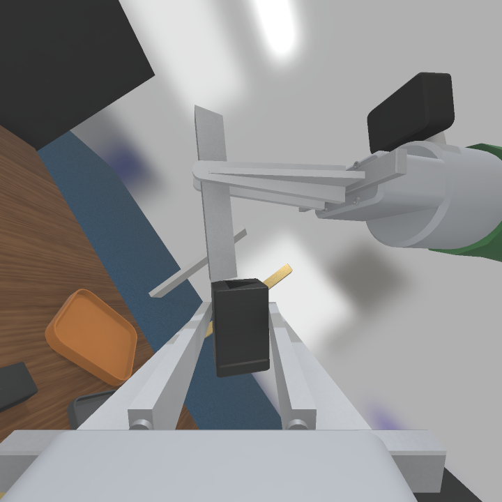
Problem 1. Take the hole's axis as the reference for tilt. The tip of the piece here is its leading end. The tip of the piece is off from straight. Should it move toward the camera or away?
away

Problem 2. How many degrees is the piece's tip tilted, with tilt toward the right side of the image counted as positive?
4°

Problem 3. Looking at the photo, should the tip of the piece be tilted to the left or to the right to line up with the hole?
To the left.

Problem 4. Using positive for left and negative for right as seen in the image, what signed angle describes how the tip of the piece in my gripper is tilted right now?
-4°

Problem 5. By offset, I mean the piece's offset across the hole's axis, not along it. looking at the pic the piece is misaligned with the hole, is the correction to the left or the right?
to the right
